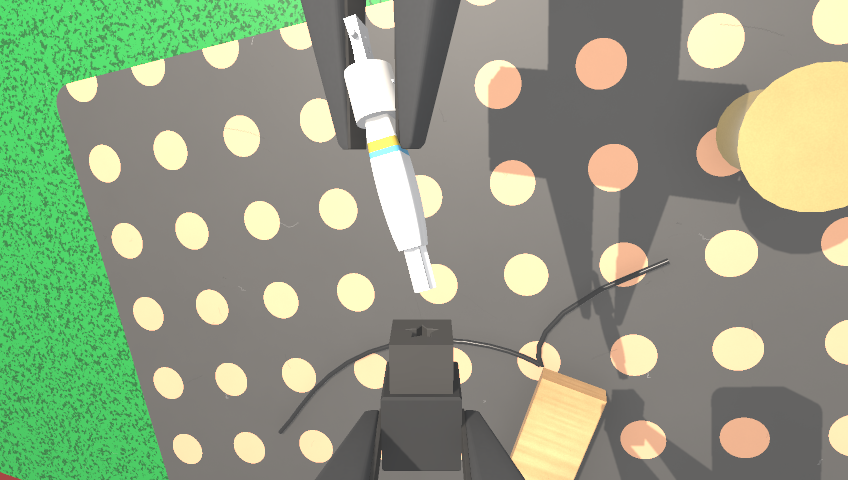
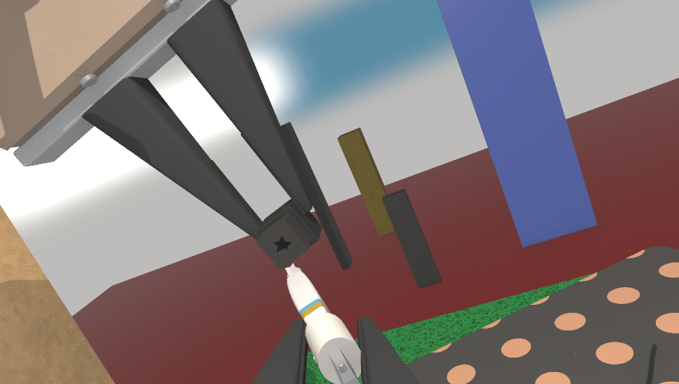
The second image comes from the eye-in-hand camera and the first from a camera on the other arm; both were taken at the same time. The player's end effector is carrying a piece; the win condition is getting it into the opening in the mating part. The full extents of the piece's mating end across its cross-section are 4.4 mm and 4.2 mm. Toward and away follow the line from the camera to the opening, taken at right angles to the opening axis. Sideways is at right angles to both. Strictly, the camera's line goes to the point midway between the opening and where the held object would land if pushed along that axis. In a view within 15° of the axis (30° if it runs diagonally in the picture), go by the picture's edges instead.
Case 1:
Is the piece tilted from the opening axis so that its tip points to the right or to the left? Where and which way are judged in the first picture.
Right

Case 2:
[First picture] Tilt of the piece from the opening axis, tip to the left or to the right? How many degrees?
Right, 14°

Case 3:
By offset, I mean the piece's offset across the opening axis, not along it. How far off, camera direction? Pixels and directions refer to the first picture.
6 mm too far from the camera.

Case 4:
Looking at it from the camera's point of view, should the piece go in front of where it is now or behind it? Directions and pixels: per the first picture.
front

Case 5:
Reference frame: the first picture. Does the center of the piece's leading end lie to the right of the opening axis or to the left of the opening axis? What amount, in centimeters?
Right, 0.1 cm

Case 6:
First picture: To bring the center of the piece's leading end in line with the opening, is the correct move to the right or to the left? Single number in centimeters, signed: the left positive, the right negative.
0.1

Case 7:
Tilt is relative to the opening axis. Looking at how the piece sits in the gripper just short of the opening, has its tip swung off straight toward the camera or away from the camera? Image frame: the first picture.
Its tip has swung 17° toward the camera.

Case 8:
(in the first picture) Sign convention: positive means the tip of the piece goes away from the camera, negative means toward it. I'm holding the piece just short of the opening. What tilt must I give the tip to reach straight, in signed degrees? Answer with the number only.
17

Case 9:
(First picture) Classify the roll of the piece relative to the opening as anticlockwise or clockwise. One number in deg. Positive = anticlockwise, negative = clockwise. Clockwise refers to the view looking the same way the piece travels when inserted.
-10

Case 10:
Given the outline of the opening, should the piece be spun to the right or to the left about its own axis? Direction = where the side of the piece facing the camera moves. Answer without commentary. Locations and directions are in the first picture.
Right
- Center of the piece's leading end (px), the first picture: (424, 290)
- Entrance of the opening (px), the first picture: (421, 331)
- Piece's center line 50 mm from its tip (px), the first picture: (358, 34)
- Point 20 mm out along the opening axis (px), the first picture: (421, 222)
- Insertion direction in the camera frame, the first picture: [0.00, 0.96, 0.26]
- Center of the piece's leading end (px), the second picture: (292, 270)
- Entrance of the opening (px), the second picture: (282, 245)
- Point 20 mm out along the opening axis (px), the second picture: (269, 272)
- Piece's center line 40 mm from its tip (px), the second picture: (337, 353)
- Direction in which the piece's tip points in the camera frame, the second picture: [-0.34, -0.29, 0.90]
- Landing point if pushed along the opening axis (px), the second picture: (294, 262)
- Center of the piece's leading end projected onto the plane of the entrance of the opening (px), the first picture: (424, 317)

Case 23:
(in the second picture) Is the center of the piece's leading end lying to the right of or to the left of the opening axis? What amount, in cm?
Right, 0.5 cm
